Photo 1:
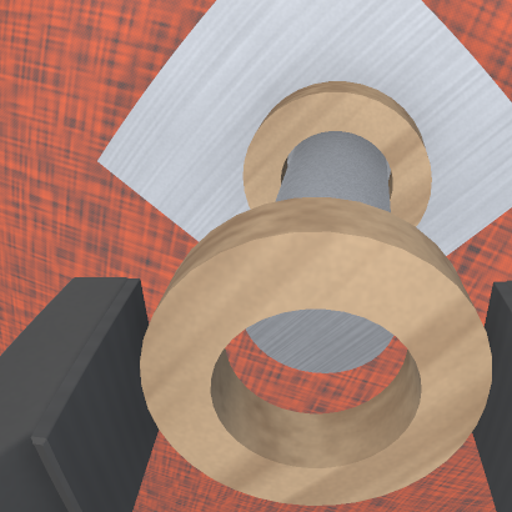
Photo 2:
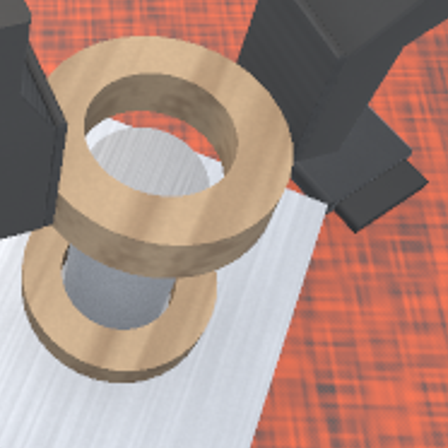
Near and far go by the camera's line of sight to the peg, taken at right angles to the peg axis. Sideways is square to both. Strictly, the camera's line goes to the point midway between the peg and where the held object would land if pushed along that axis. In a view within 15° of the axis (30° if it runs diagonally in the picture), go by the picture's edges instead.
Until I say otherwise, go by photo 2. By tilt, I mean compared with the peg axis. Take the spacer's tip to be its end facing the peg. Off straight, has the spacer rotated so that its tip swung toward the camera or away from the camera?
Toward the camera
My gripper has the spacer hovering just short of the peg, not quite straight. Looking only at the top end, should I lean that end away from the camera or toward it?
Toward the camera.
